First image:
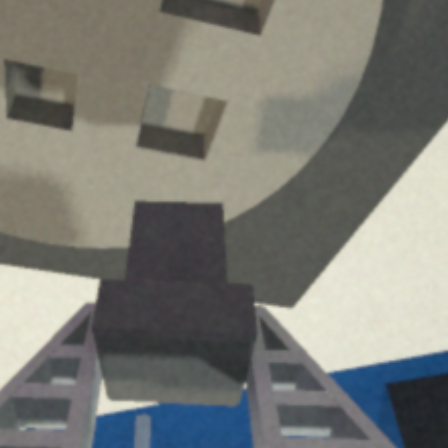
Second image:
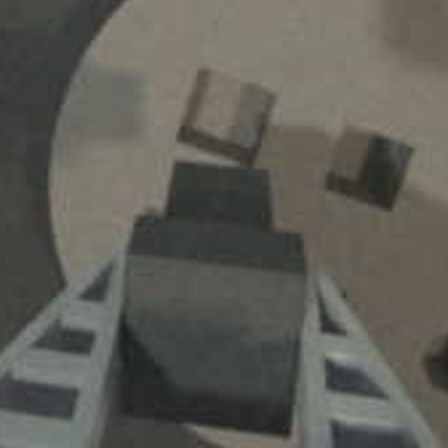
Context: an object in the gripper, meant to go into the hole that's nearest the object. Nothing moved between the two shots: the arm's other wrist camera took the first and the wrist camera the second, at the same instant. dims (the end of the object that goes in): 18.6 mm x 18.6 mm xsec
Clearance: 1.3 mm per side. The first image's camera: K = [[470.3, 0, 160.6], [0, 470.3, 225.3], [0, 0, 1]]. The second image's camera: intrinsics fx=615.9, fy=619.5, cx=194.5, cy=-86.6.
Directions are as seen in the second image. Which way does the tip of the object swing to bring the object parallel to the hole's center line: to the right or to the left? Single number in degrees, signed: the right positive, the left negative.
1

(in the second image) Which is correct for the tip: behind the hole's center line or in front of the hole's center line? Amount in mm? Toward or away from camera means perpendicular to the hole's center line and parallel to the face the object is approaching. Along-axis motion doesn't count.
1.0 mm behind

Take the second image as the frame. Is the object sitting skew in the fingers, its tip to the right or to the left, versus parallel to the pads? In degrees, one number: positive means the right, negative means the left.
-1

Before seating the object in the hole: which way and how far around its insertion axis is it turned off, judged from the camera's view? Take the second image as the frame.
counterclockwise 13°
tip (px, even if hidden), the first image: (178, 228)
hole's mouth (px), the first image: (179, 125)
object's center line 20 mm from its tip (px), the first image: (175, 302)
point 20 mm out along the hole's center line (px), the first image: (178, 173)
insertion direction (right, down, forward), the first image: [0.03, -0.75, 0.66]
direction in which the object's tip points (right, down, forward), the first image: [0.05, -0.72, 0.69]
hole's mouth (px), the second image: (225, 118)
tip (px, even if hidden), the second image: (218, 205)
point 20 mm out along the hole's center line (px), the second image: (222, 154)
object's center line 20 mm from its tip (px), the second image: (213, 277)
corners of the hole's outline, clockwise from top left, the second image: (199, 67), (277, 94), (251, 168), (175, 141)
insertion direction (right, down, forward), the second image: [0.09, -0.09, 0.99]
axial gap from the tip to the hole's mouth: 39.4 mm
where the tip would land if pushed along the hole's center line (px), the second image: (225, 121)
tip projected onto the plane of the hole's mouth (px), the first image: (179, 123)
